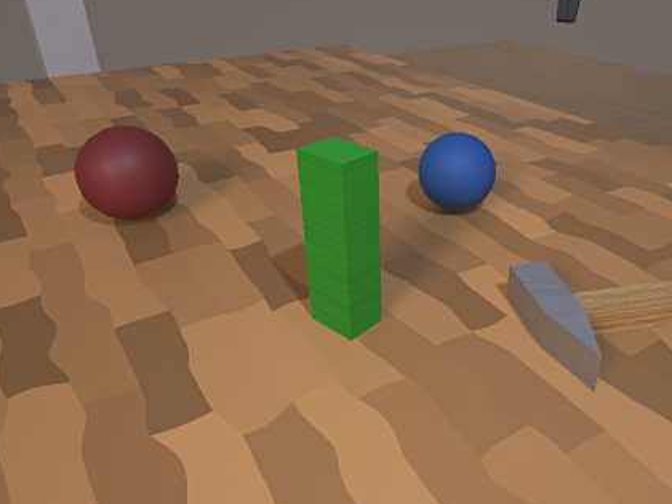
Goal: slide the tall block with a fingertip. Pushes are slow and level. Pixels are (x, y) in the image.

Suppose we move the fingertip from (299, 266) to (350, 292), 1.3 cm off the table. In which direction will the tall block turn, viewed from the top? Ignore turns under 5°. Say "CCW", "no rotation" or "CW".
CW
